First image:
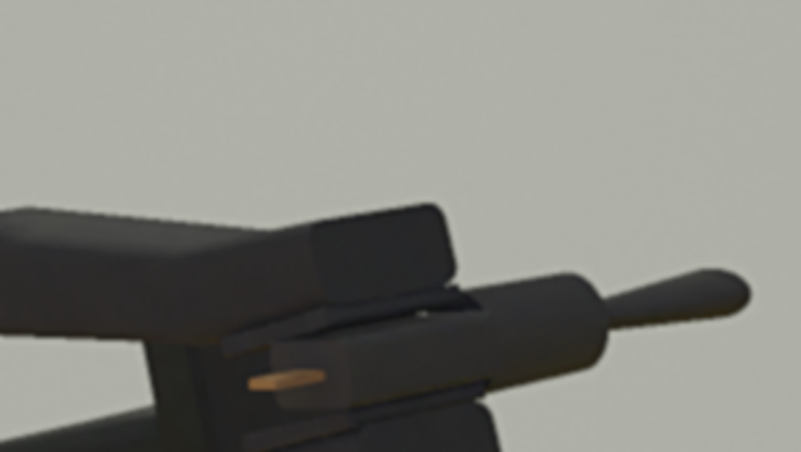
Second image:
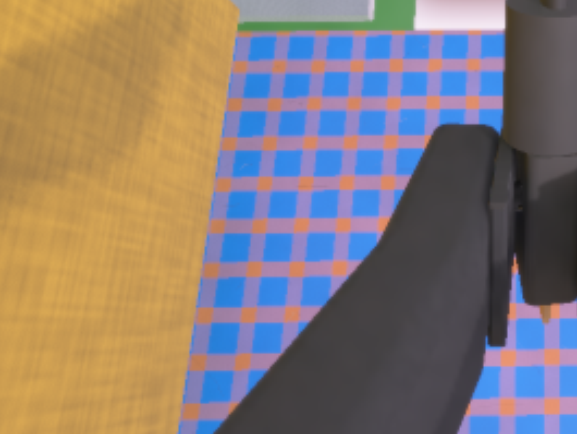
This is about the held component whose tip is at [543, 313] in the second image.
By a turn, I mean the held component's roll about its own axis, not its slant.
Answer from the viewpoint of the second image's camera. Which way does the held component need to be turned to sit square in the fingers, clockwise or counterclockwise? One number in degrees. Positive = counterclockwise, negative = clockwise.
-9
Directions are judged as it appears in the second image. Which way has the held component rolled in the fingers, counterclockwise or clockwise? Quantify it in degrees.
Counterclockwise, 9°
